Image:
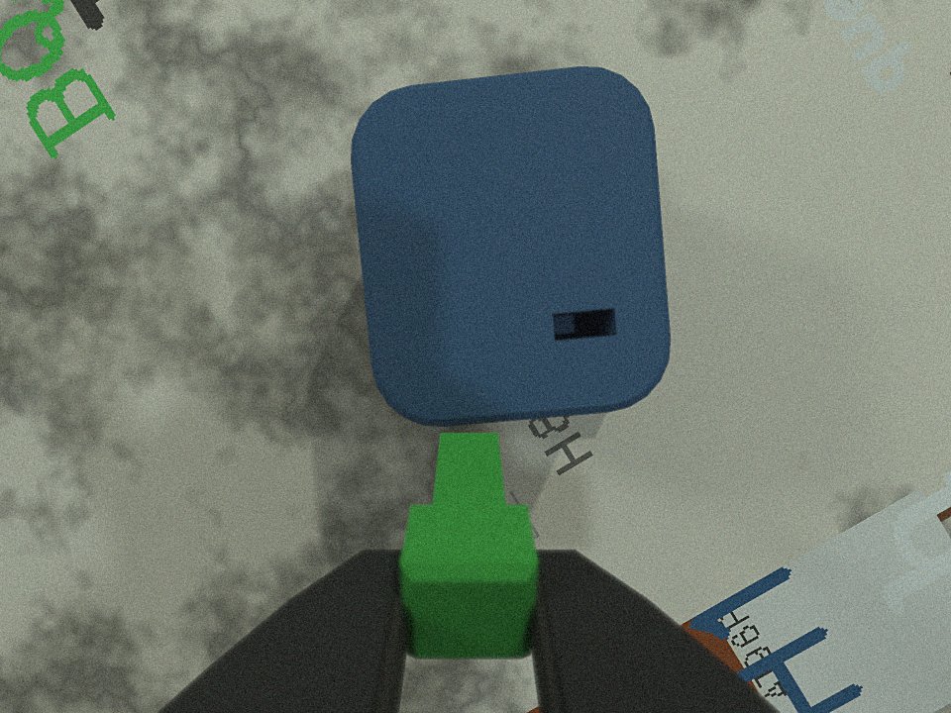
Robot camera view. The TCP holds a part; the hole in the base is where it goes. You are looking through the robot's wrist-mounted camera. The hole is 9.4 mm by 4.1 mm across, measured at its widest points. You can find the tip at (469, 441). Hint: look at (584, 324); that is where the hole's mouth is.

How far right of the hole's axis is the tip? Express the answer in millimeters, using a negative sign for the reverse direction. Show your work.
Tip at (469, 441), hole at (584, 324)
Gap along the axis ≈ 1.9 mm
Pushed straight in, it lands at (469, 438)
Its miss has a component of 114.4 px left
Scale that way ≈ 6.59 px/mm
Offset = 114.4 / 6.59 = 17.4 mm
So: -17.4
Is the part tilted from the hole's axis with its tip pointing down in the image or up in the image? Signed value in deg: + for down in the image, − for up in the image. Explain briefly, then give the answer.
Tip at (469, 441)
20 mm back along its center line: (469, 545)
If it were straight, that would be at (463, 486)
The difference has a component of 64.5 px down in the image
At about 9.3 px/mm, that's 64.5 / 9.3 = 6.9 mm
Its tail end leans asin(6.9 / 20) = 20° that way, so its tip points up in the image
So: -20
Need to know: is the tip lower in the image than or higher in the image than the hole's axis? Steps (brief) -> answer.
Tip at (469, 441), hole at (584, 324)
Gap along the axis ≈ 1.9 mm
Pushed straight in, it lands at (469, 438)
Its miss has a component of 114.4 px down in the image
Scale that way ≈ 6.55 px/mm
Offset = 114.4 / 6.55 = 17.5 mm
So: Lower
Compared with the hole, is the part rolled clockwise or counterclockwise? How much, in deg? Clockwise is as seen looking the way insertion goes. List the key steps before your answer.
Across its tip, its midline runs from (440, 441) to (497, 441)
Matched to the hole, that would run from (440, 443) to (497, 439)
So it's rolled about 6° clockwise
So: Clockwise, 6 degrees
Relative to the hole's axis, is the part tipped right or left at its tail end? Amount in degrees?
Right, 1 degree
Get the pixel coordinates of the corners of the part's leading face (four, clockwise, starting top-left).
(440, 432), (498, 432), (497, 450), (440, 450)
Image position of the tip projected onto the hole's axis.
(587, 324)
